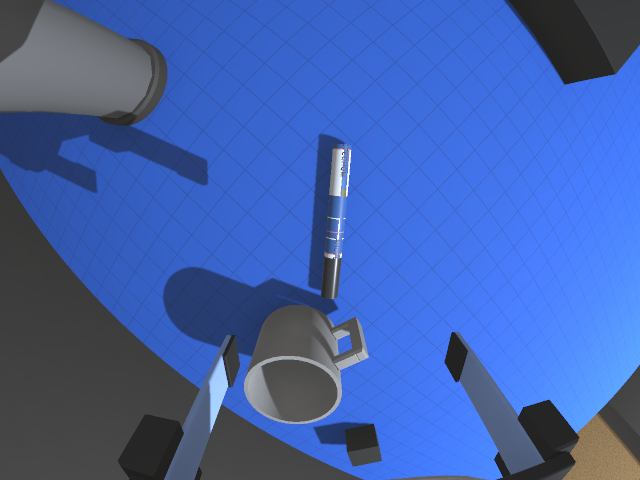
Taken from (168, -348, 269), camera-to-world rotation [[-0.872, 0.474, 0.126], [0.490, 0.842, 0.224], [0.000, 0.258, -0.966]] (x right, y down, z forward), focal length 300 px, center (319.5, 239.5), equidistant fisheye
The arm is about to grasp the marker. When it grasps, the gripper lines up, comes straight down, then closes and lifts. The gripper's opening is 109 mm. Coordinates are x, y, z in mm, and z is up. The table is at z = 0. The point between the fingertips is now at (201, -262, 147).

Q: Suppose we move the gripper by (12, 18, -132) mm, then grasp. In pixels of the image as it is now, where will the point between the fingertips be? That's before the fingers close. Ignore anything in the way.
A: (331, 286)

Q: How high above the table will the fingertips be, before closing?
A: 15 mm

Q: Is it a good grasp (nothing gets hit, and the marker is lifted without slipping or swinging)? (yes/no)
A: no
